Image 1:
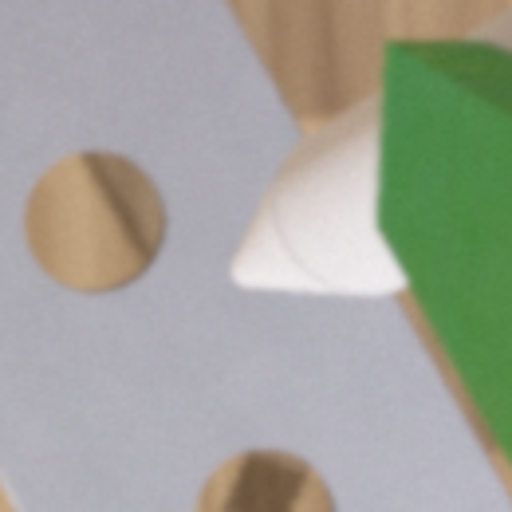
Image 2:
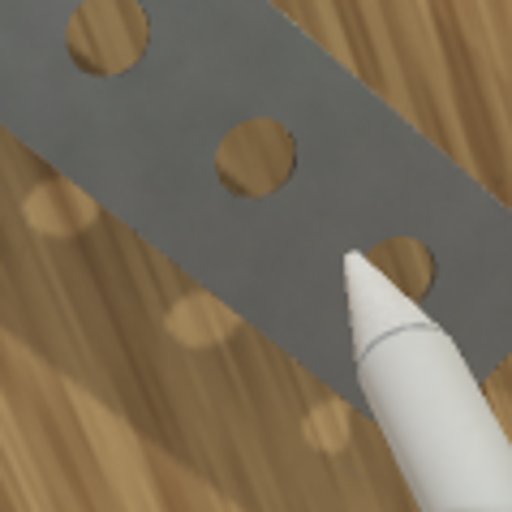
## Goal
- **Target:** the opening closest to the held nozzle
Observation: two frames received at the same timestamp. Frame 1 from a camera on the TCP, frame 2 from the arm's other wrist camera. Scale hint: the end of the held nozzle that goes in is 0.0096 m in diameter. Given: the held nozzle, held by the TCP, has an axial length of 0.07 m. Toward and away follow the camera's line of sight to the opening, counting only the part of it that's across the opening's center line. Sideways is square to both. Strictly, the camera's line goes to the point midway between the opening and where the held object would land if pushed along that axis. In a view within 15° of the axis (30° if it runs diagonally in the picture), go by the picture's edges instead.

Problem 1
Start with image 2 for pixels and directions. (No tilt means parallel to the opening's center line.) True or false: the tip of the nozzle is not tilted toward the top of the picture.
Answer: False
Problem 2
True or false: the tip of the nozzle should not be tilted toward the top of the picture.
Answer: True
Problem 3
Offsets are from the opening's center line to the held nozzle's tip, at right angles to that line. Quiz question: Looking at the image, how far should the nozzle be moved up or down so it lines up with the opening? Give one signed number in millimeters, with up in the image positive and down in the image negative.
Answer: +2.2 mm
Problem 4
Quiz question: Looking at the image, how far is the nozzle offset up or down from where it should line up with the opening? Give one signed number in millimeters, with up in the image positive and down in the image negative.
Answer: -2.2 mm
